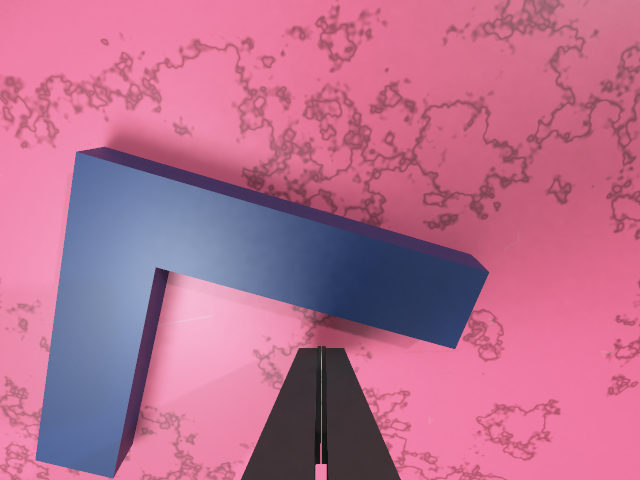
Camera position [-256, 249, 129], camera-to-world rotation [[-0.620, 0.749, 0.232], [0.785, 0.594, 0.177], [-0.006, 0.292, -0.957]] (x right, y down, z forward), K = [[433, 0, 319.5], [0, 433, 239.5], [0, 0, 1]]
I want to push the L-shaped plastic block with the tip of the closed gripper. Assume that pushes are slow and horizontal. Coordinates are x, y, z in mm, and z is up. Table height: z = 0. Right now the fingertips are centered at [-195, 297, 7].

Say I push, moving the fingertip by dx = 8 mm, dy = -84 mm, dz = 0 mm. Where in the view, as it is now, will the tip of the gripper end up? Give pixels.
[77, 221]

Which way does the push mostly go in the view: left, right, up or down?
left

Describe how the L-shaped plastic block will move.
It slides along with almost no turn.
